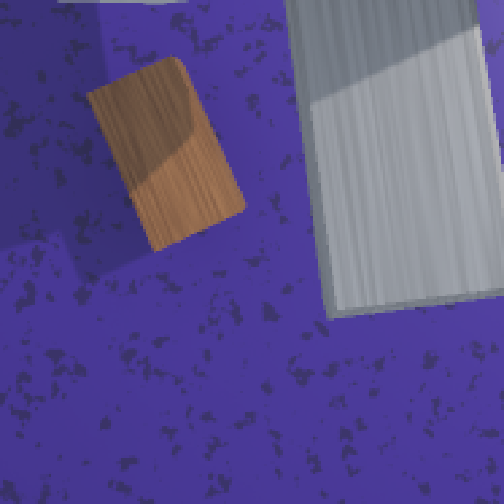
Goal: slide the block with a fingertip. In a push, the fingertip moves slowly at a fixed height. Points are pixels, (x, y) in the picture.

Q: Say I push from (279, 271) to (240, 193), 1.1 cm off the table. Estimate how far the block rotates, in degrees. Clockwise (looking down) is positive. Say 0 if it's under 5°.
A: -10
